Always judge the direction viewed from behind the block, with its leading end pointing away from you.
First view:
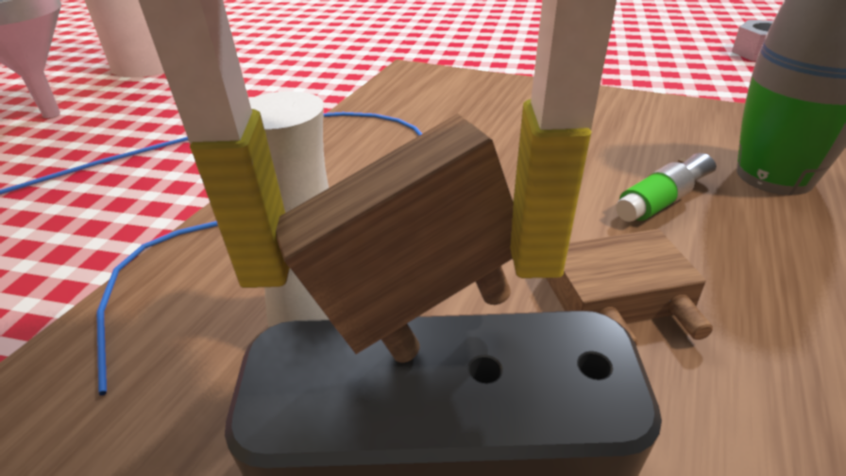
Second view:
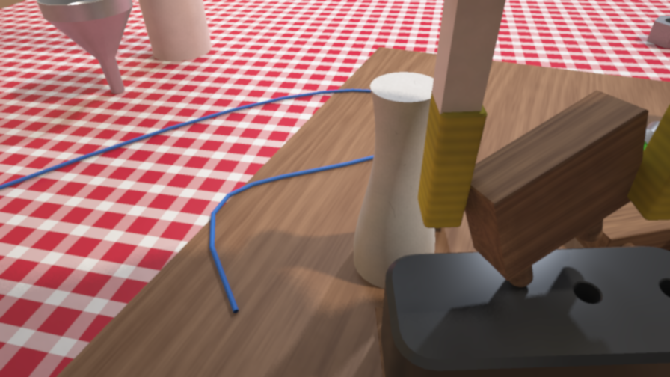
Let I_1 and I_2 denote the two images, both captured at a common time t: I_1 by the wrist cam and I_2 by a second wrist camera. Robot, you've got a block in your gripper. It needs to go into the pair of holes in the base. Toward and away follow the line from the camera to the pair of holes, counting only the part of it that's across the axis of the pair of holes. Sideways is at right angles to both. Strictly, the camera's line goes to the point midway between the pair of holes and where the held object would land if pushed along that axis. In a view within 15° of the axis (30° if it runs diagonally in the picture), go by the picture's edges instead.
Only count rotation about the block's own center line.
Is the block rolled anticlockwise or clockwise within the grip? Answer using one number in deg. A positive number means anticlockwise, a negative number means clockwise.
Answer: 23
